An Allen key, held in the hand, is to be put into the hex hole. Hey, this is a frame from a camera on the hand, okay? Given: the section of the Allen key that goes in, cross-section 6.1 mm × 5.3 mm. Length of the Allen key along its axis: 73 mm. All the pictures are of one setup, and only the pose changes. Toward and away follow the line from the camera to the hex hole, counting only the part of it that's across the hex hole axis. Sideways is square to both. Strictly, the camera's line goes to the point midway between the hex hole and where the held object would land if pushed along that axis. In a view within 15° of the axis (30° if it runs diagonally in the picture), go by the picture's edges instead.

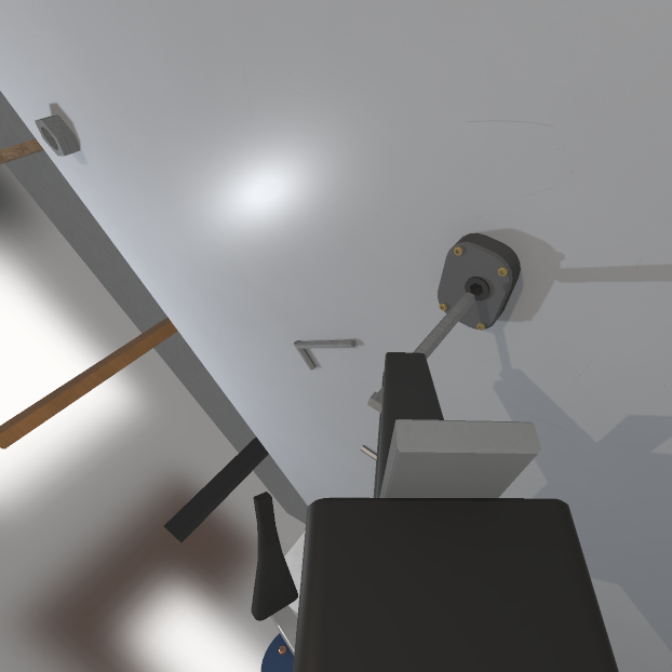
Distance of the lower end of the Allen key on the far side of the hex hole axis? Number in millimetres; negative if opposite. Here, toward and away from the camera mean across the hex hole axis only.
0.0

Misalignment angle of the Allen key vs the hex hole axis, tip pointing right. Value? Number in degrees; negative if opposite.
0

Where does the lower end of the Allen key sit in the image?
(469, 297)

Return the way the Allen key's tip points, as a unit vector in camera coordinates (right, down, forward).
[0.56, -0.64, 0.52]

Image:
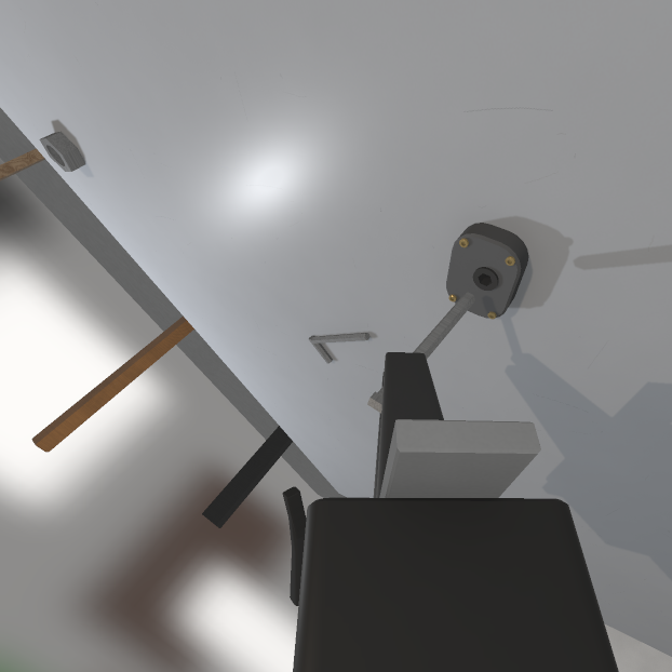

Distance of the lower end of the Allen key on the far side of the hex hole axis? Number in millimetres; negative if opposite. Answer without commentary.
3.2

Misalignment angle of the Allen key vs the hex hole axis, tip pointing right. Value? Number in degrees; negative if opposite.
3

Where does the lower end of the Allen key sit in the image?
(469, 297)

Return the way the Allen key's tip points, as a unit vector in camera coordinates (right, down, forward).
[0.56, -0.64, 0.52]

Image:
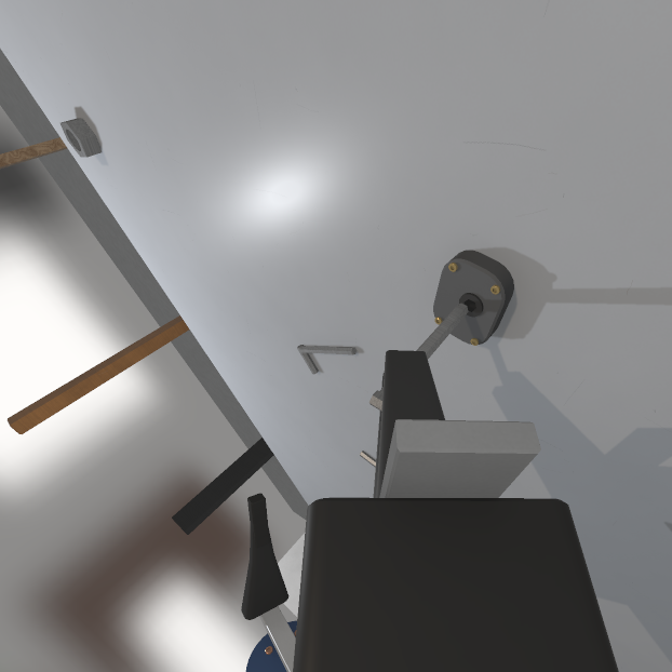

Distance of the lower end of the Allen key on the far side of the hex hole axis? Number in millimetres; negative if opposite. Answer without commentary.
2.4

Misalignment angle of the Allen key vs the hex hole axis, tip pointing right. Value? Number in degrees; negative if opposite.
-2

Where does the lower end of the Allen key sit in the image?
(462, 308)

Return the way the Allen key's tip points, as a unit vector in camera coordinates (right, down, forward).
[0.53, -0.58, 0.62]

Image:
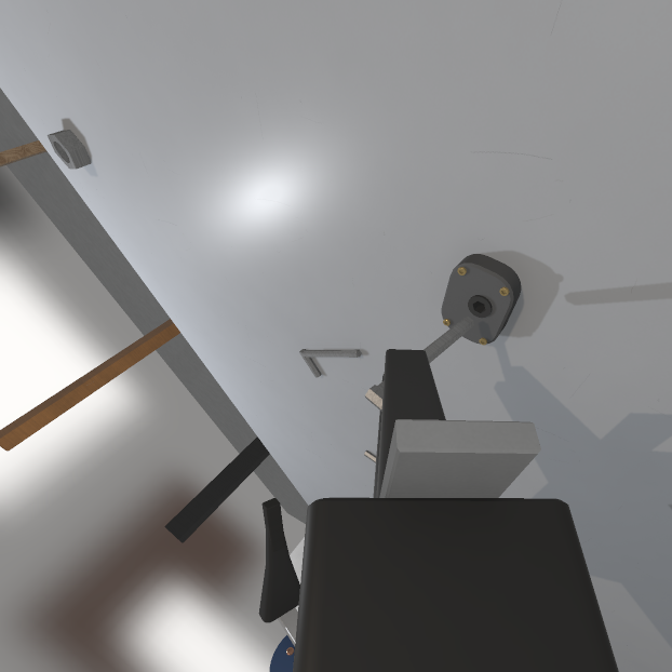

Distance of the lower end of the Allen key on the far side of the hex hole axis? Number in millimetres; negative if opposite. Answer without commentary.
1.7

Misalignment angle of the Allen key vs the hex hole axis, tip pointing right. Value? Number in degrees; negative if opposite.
7

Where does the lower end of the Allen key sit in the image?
(468, 322)

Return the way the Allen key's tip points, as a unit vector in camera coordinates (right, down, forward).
[0.59, -0.47, 0.66]

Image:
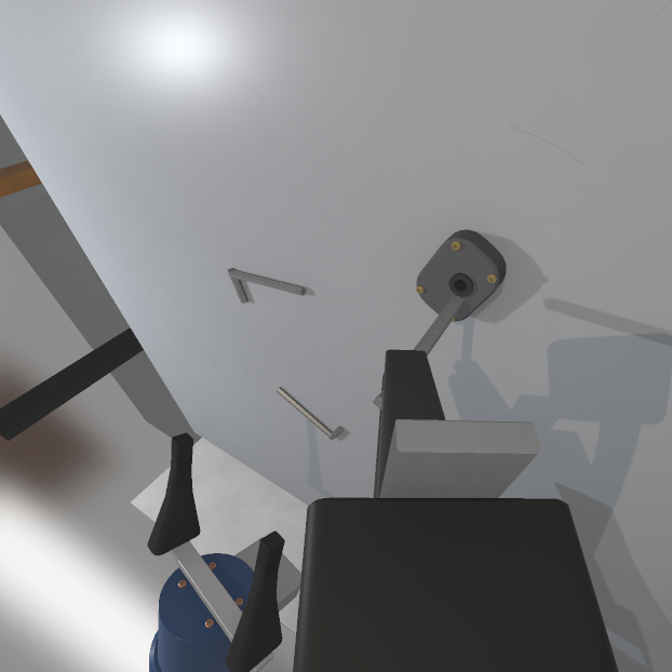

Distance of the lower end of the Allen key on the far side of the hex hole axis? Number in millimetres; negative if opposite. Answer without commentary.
0.8

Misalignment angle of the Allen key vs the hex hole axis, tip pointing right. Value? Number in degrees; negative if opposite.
-2

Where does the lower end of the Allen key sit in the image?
(457, 301)

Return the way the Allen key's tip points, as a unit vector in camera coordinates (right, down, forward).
[0.47, -0.62, 0.62]

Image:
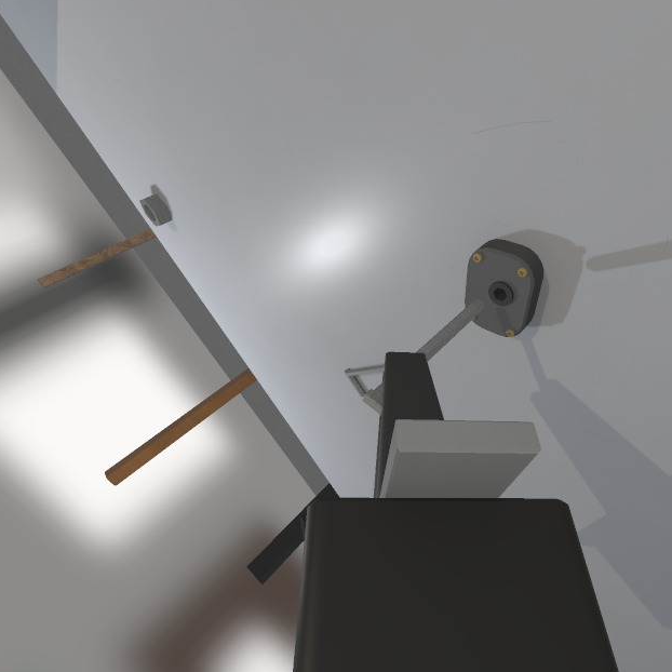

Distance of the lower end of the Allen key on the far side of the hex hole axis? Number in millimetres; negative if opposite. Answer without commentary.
2.4

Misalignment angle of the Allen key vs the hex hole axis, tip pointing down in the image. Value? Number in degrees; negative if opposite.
1

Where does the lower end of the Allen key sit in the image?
(478, 304)

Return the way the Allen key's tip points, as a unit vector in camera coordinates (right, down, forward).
[0.64, -0.58, 0.50]

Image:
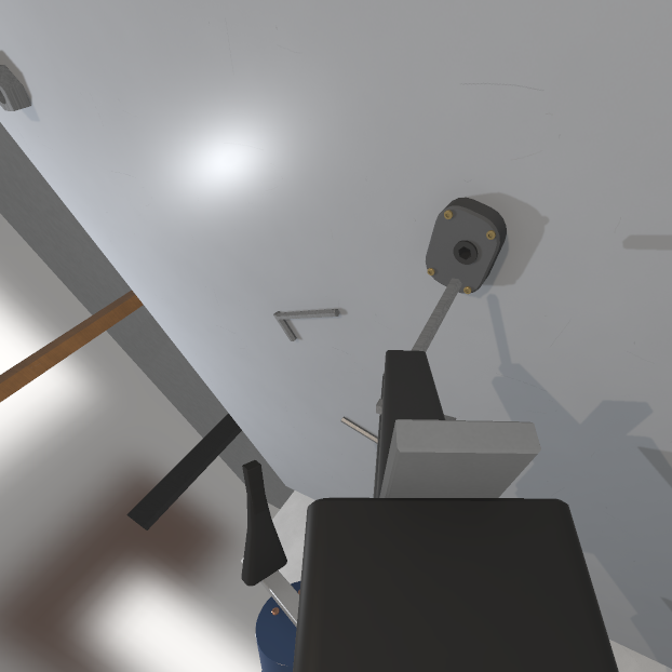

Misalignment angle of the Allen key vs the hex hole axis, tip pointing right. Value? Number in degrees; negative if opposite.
-6

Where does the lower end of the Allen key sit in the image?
(456, 282)

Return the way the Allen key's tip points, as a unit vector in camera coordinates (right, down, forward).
[0.44, -0.75, 0.49]

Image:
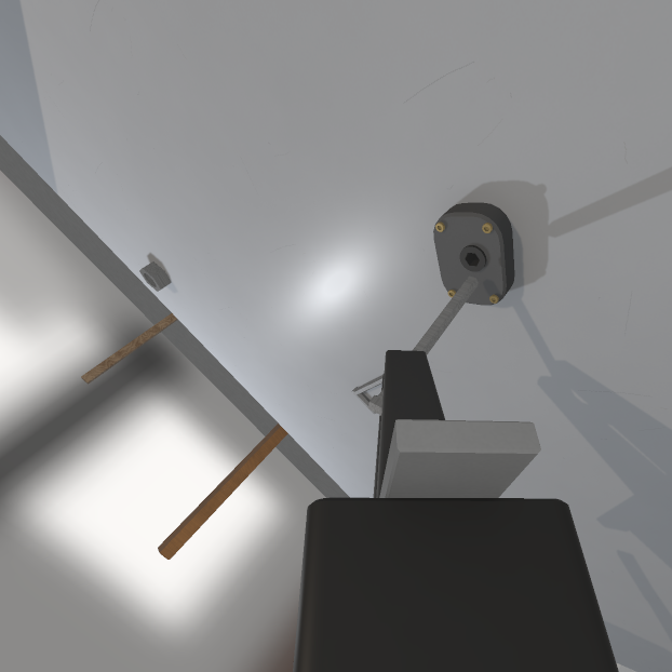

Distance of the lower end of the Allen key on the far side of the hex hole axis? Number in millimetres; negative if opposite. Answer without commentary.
3.1

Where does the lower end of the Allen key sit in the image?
(472, 281)

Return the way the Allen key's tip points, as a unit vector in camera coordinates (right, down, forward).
[0.56, -0.73, 0.40]
